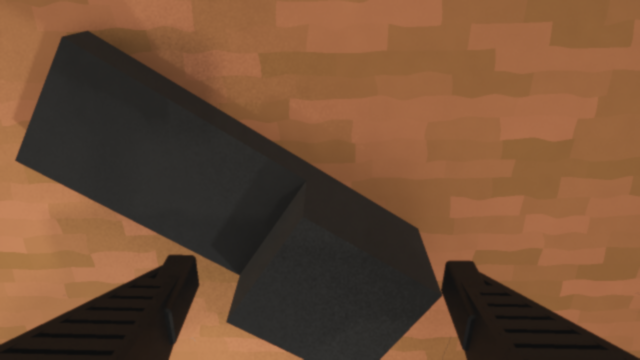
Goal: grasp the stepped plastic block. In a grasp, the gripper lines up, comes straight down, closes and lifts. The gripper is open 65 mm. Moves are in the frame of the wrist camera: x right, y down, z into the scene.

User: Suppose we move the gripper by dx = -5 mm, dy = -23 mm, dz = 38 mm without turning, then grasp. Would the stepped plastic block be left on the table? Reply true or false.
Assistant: true

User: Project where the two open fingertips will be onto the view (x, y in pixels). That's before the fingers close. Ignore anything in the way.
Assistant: (214, 183) and (398, 186)

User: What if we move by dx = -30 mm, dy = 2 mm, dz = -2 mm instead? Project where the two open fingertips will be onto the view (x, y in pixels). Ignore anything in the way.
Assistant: (81, 280) and (329, 285)
